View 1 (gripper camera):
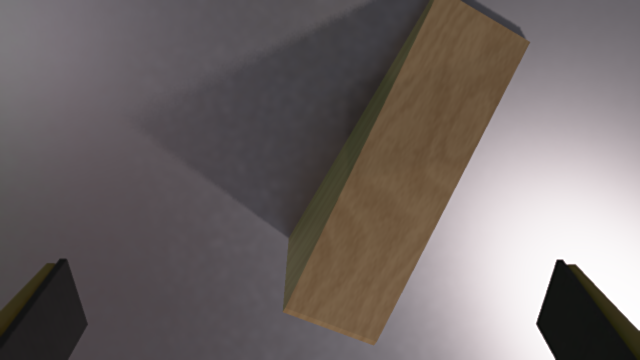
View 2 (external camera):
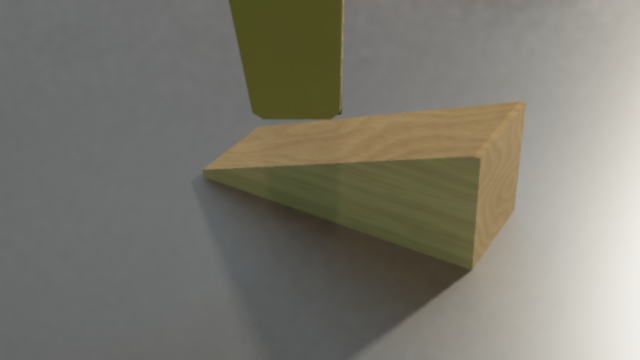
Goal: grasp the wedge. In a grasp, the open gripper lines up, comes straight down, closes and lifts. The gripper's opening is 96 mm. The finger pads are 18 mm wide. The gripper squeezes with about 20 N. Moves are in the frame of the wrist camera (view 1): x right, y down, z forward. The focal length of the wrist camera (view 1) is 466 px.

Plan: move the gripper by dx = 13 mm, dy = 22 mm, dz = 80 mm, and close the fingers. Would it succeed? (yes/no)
no

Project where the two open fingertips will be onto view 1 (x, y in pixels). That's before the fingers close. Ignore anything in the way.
(224, 299) and (478, 299)

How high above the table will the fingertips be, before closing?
16 mm
